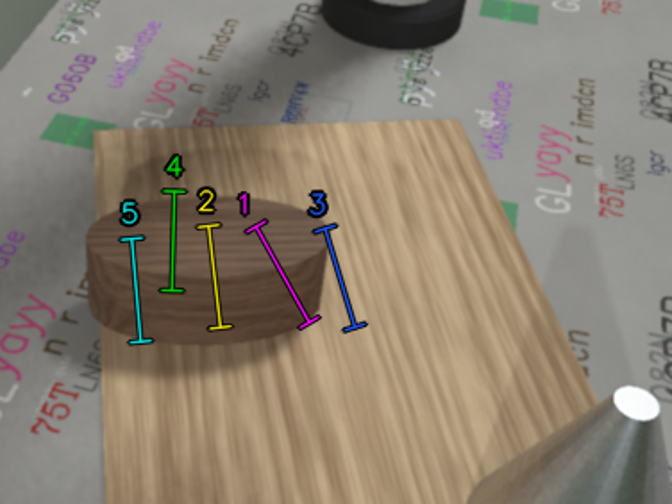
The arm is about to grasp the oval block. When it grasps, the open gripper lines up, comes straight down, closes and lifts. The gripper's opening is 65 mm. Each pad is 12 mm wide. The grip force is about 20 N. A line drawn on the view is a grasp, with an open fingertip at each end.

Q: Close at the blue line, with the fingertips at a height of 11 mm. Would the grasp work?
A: No
